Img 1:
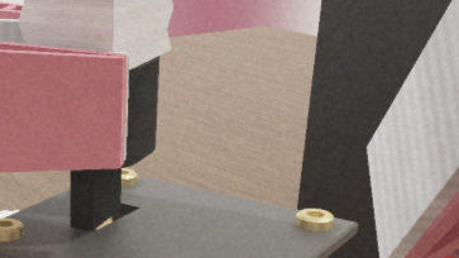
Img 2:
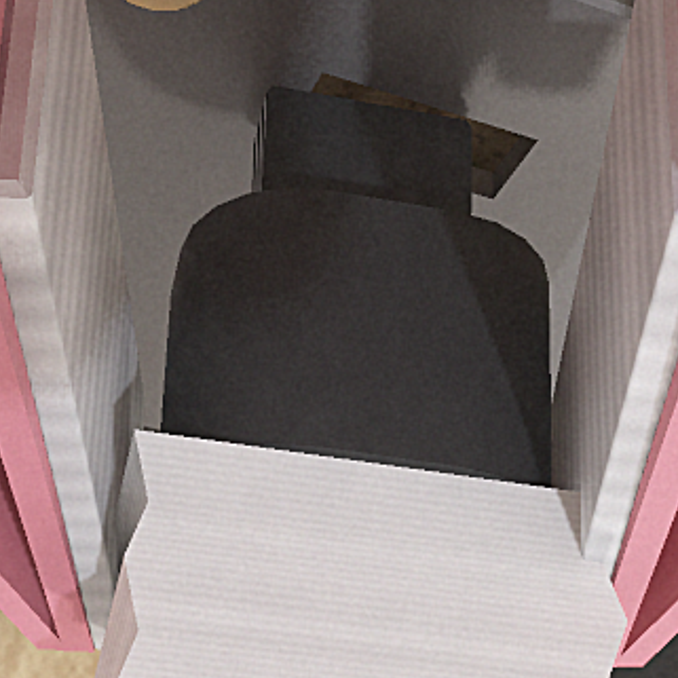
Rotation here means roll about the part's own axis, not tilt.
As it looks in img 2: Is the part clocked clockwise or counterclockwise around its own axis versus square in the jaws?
clockwise

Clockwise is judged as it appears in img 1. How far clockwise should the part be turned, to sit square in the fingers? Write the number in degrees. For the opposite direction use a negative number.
-12

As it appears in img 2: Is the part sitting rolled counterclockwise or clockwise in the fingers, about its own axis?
clockwise

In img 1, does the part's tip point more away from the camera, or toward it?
away

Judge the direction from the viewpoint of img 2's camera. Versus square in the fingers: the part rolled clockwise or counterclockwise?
clockwise
